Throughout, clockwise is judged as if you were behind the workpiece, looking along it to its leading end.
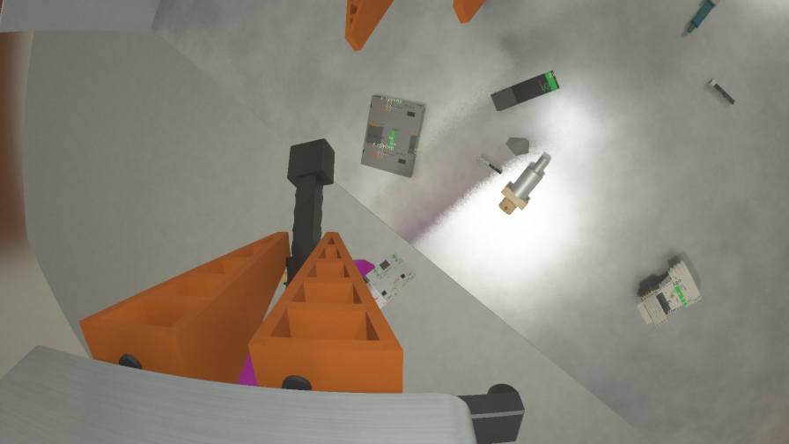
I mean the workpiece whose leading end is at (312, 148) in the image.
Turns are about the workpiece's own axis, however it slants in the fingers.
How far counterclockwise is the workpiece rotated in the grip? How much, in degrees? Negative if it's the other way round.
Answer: 15
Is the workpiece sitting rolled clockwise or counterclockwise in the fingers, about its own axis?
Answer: counterclockwise
